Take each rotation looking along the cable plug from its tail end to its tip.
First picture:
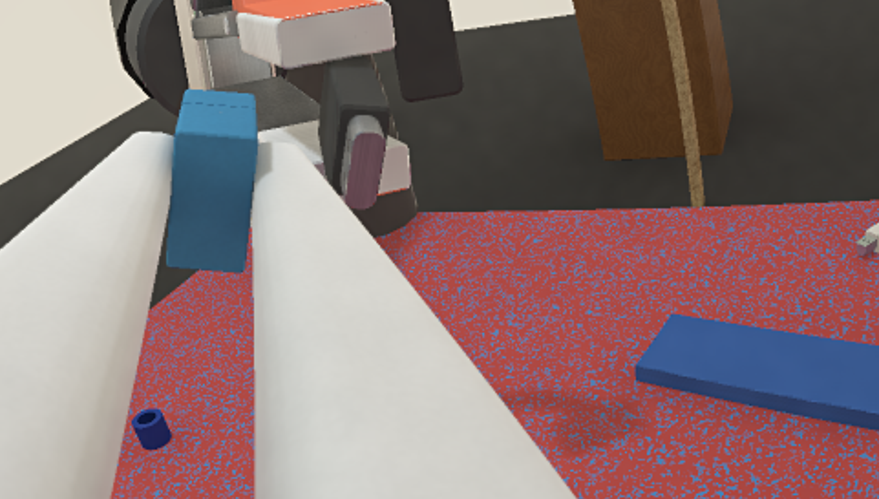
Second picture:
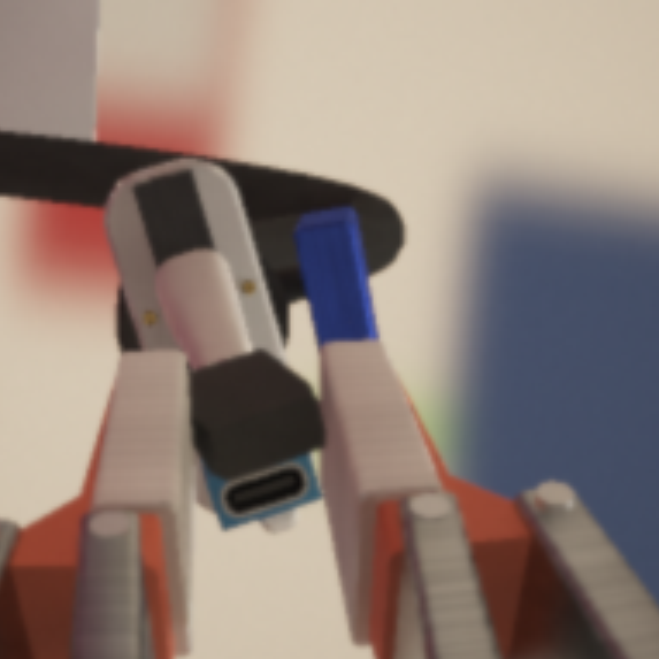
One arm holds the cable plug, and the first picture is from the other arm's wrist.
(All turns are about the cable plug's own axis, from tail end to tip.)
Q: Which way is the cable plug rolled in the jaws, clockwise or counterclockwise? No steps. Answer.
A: Counterclockwise
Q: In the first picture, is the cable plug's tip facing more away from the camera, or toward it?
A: Toward
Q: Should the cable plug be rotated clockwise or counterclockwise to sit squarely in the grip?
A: Clockwise
